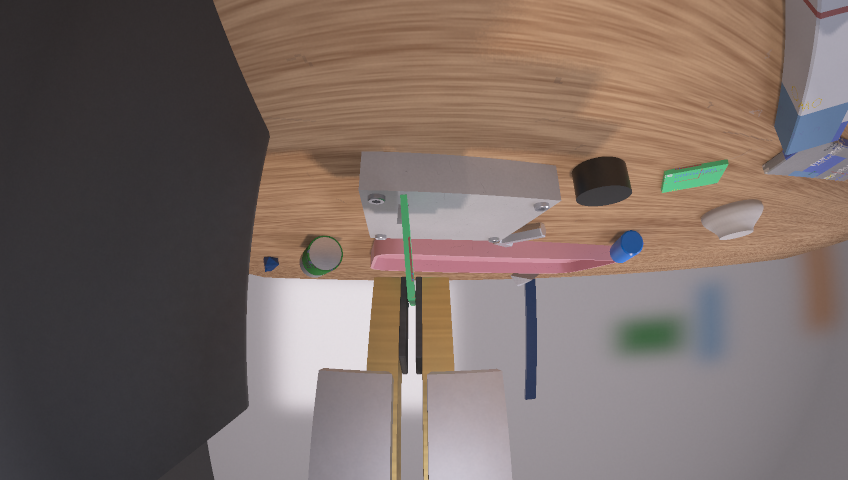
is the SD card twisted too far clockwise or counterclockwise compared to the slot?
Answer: counterclockwise

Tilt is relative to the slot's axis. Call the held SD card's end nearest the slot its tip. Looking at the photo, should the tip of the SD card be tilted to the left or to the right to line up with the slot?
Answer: To the right.

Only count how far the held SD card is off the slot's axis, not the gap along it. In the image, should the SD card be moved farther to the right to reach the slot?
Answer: No

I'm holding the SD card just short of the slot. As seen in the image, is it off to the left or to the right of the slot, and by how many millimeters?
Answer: To the right, 1 mm

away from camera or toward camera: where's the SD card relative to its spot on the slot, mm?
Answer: toward camera, 15 mm

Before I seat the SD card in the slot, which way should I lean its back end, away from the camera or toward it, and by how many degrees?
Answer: Away from the camera, by 3 degrees.

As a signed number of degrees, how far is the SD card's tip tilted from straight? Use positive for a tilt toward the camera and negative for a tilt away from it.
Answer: -3°
